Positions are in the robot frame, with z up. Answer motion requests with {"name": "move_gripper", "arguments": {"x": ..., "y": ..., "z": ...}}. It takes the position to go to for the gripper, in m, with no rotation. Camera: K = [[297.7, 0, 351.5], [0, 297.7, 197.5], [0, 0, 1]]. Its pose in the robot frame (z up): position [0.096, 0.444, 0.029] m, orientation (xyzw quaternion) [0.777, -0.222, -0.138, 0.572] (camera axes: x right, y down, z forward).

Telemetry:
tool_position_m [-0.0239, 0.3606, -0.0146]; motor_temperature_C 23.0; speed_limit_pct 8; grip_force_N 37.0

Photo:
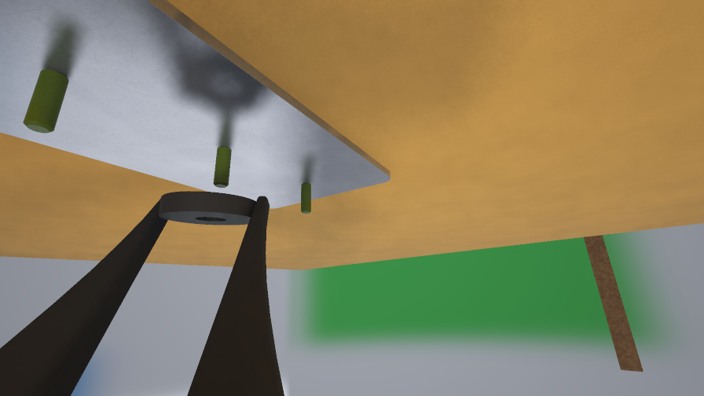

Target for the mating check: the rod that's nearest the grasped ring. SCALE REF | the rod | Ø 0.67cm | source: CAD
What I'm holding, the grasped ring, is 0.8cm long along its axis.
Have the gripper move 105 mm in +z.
{"name": "move_gripper", "arguments": {"x": -0.0239, "y": 0.3606, "z": 0.0904}}

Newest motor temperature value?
23.0 C
